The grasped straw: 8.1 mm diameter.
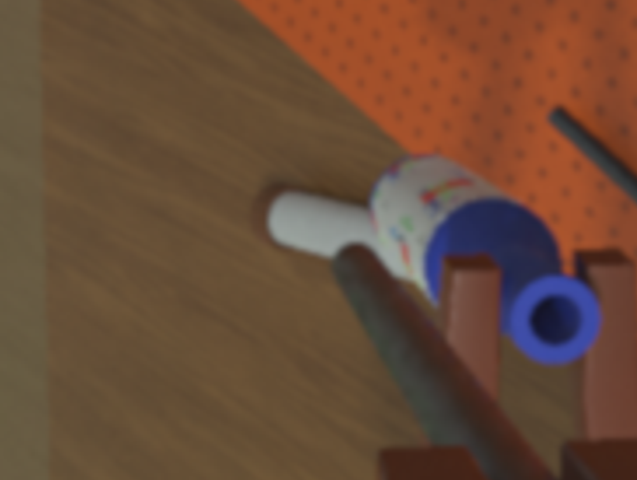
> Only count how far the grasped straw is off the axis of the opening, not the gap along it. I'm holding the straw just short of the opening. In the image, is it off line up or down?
up
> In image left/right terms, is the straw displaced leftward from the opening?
Yes
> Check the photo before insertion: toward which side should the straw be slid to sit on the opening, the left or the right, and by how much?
The right, 33 mm
